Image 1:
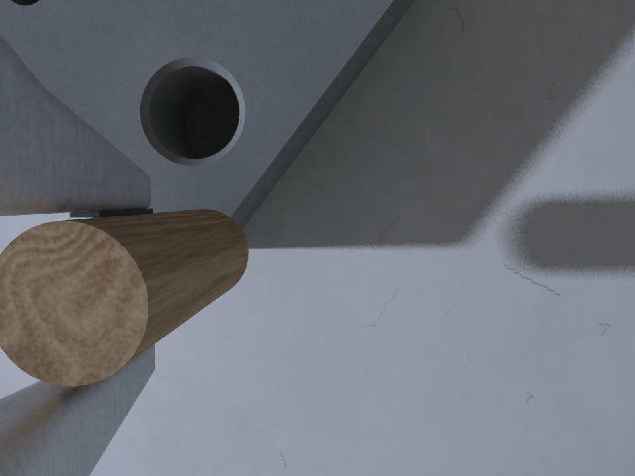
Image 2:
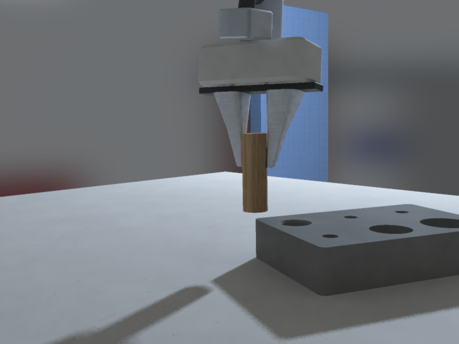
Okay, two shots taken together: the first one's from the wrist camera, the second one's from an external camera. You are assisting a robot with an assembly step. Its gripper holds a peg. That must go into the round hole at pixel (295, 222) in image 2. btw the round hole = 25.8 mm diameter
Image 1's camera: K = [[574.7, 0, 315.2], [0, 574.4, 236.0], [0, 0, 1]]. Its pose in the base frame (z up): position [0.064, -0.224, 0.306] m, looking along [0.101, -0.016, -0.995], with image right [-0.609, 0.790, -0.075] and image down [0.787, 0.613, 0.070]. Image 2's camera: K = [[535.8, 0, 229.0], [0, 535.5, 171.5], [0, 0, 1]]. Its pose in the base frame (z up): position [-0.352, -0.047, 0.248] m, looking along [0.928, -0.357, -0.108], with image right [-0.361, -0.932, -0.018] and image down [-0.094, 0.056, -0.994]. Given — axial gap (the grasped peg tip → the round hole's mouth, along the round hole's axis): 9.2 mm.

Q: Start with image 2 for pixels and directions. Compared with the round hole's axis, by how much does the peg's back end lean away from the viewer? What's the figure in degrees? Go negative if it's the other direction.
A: 0
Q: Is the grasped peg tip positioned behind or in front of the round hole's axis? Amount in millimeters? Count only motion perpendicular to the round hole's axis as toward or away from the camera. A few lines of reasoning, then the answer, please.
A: Image 2: tip at (255, 210), round hole at (295, 222)
Image 1: tip at (204, 253), round hole at (192, 111)
Let g be the gap along the axis, d the offset away from image 2's camera, and s the offset to the right in image 2
s ≈ -36.7 mm
In image 2 it looks 11.1 mm out along the axis: 0.98 g + 0.2 d + 0.01 s = 11.1
In image 1 it looks 31.7 mm across the axis (down is positive): 0.8 d - 0.6 s = 31.7
Solving: g = 9.2 mm, d = 12.1 mm
Answer: 12.1 mm behind
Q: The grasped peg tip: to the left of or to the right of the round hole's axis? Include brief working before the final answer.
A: Tip at (255, 210), round hole at (295, 222)
Gap along the axis ≈ 9.2 mm
Pushed straight in, it lands at (255, 220)
Its miss has a component of 39.9 px to the left
Scale that way ≈ 1.09 px/mm
Offset = 39.9 / 1.09 = 36.6 mm
Answer: left
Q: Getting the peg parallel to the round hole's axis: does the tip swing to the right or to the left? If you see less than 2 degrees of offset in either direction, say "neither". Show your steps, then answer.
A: Tip at (255, 210)
50 mm back along its center line: (254, 157)
If it were straight, that would be at (254, 157)
The difference has a component of 0.0 px to the left
At about 1.08 px/mm, that's 0.0 / 1.08 = 0.0 mm
Its back end leans asin(0.0 / 50) = 0° that way
Answer: neither
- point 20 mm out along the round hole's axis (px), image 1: (168, 99)
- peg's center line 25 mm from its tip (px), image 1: (174, 264)
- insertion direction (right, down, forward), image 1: [0.07, -0.07, 0.99]
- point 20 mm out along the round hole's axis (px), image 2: (295, 201)
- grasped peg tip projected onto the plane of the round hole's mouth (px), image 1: (213, 249)
